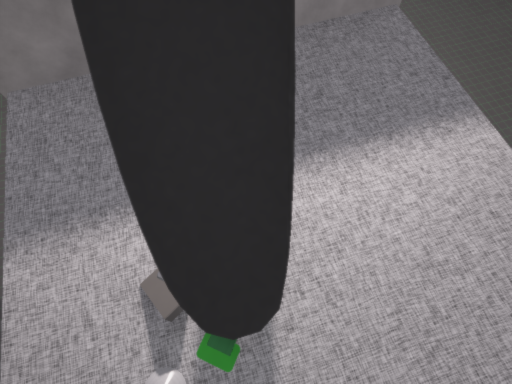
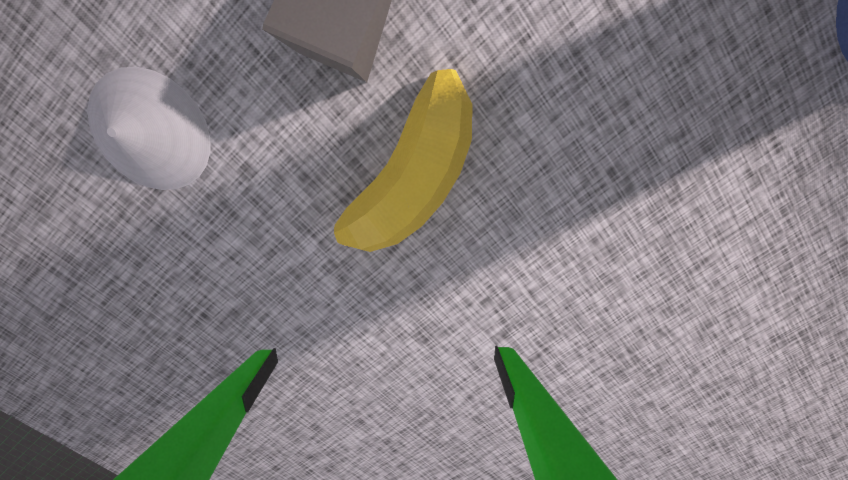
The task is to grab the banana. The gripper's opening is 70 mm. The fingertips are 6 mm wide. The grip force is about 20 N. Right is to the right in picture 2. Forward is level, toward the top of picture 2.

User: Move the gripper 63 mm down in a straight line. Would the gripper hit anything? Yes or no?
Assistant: No
